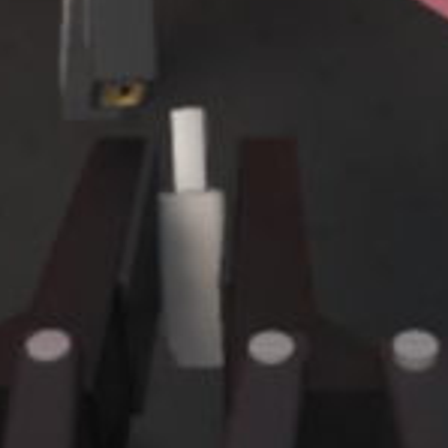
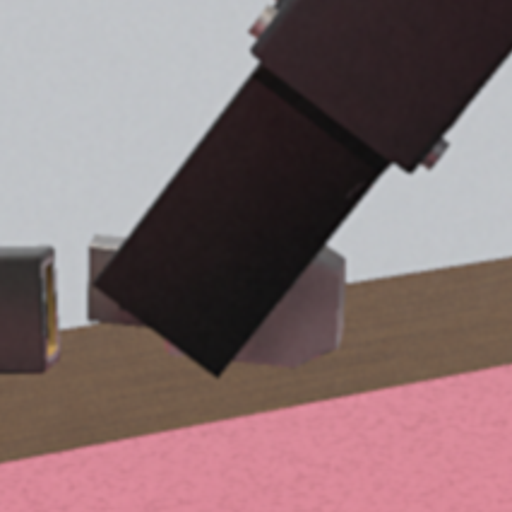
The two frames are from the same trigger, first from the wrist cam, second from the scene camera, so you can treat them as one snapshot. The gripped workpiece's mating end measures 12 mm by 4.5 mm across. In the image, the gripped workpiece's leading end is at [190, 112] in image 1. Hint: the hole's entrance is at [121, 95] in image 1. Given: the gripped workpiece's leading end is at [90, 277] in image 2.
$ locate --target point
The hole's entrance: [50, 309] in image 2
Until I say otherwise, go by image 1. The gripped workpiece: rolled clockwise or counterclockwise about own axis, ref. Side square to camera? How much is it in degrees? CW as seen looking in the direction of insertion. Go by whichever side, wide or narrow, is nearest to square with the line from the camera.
counterclockwise, 4.3°
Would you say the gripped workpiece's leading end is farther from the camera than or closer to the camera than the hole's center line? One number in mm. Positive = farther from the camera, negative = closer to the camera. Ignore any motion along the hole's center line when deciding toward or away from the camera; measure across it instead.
-2
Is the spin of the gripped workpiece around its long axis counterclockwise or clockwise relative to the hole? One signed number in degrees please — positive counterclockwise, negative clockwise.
+11.8
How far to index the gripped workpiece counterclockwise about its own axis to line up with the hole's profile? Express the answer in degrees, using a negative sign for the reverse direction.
-11.8
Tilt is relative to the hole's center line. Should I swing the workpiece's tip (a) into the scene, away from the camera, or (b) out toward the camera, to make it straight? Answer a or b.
a
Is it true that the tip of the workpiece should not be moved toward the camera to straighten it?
Yes
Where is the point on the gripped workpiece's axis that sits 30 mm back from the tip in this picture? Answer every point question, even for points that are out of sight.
[200, 316]
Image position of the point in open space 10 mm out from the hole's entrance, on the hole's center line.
[124, 161]
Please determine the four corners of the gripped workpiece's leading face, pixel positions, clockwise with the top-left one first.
[171, 109], [202, 107], [208, 115], [178, 116]
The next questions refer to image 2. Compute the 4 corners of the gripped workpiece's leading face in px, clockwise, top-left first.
[94, 233], [93, 310], [86, 322], [87, 244]
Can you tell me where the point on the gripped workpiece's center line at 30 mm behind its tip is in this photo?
[295, 298]
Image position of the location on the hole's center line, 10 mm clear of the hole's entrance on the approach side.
[120, 308]
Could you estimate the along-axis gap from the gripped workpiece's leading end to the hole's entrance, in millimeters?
4 mm
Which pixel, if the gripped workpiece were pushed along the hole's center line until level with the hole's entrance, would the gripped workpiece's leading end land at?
[66, 278]
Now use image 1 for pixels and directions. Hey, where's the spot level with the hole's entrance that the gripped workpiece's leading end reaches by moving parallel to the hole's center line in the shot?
[188, 88]
